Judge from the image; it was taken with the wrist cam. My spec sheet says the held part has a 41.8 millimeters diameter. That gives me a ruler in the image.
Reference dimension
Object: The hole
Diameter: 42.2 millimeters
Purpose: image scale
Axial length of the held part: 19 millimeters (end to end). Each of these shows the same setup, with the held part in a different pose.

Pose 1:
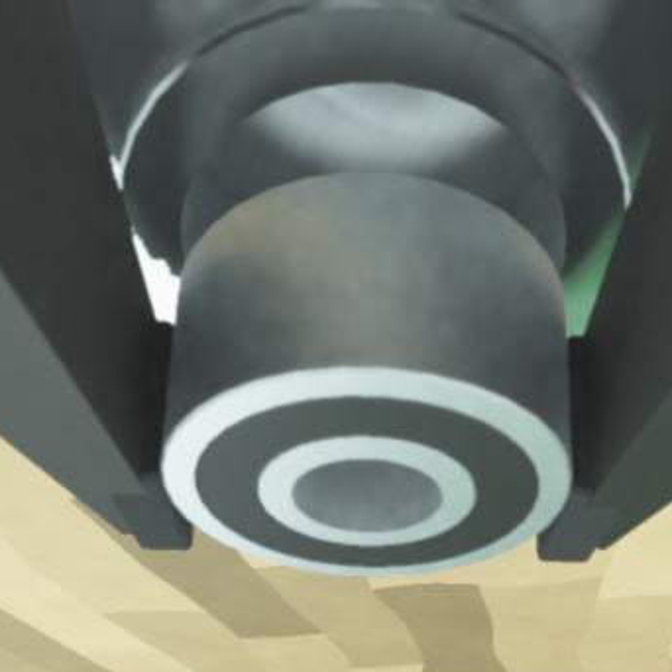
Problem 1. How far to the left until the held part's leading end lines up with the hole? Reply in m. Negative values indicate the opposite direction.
0.000

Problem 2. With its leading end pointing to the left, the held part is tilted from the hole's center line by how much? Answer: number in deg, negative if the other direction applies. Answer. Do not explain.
0.0
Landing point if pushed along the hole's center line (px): [373, 268]

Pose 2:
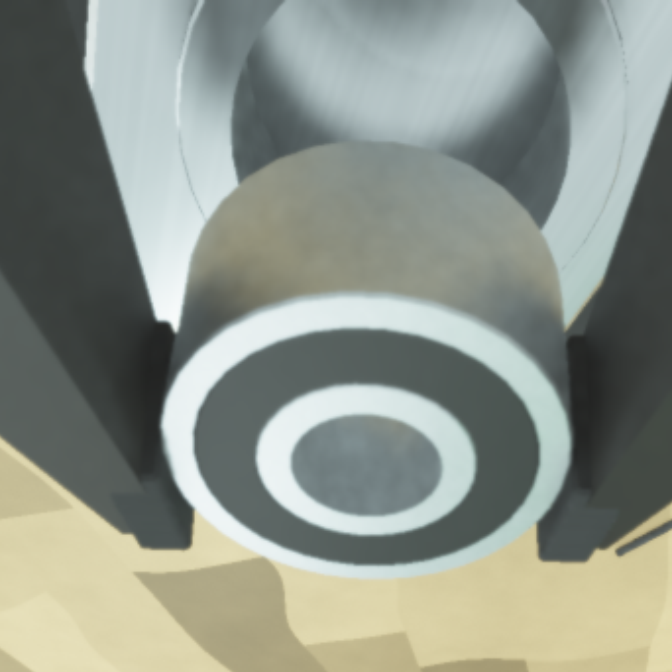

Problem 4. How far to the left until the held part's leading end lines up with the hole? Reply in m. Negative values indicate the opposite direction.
-0.002

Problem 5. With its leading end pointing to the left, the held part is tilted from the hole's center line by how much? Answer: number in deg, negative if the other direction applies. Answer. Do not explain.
0.0
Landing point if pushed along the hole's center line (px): [381, 168]

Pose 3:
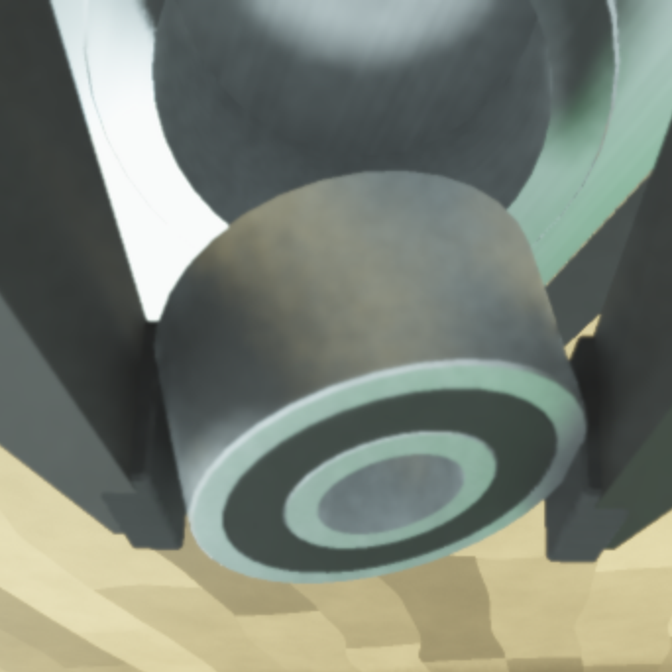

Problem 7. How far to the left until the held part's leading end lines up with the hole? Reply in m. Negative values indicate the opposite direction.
0.000

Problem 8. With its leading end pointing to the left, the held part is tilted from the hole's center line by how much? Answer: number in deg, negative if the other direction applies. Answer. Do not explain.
15.0
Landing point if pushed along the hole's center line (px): [354, 177]

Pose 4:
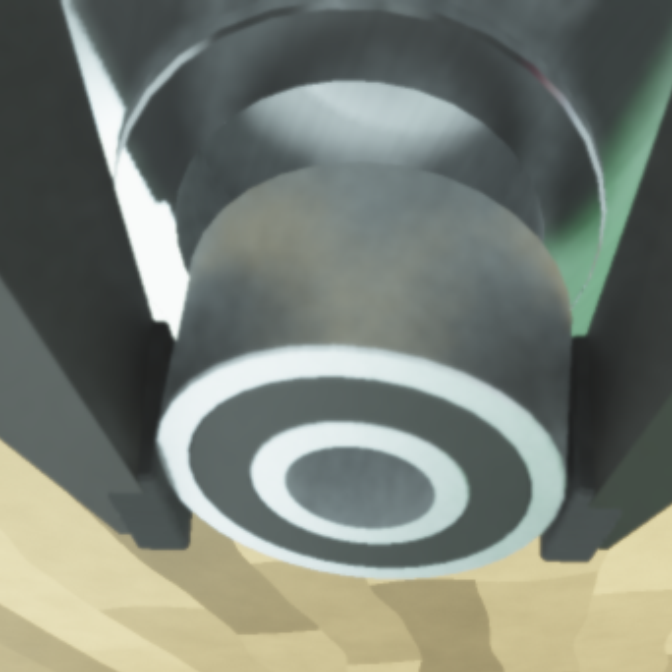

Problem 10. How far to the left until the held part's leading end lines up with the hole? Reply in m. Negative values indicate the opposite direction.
0.002

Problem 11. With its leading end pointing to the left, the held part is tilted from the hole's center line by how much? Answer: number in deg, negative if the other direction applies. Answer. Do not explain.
-4.7
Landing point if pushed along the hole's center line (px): [380, 244]

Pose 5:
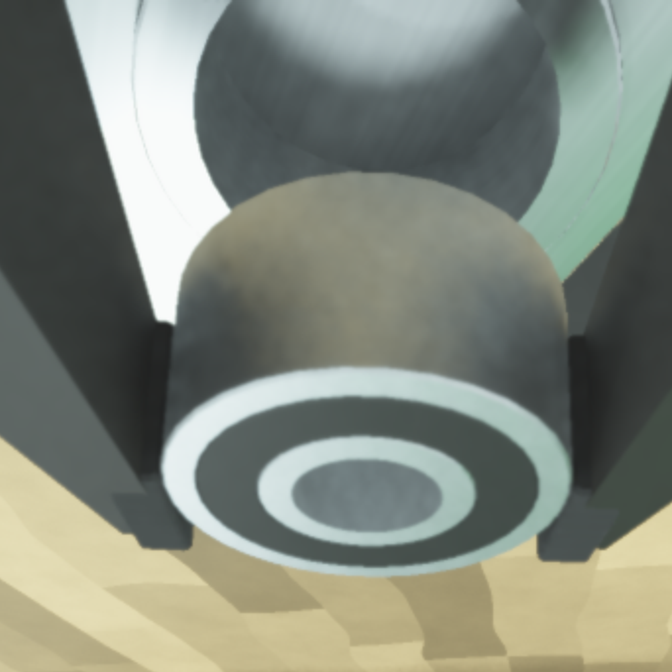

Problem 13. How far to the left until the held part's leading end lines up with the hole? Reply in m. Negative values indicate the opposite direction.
0.000

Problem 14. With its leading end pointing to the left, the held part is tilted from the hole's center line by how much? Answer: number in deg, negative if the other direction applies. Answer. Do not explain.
0.0
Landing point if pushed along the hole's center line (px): [376, 146]
